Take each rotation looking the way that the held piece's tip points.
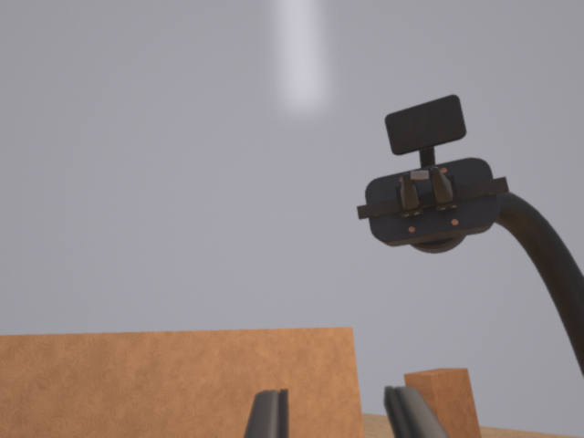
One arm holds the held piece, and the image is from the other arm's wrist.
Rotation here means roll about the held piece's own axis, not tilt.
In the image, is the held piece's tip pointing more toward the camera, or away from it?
Toward
